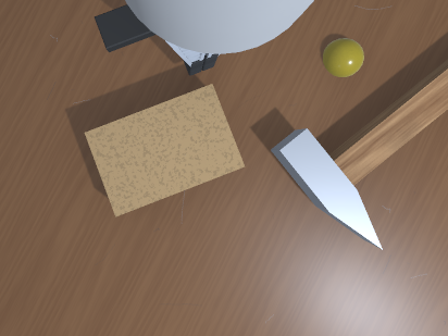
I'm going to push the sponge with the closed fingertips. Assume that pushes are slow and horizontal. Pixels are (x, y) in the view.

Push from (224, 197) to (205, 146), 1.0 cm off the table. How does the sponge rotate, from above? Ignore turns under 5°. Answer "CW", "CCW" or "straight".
CCW
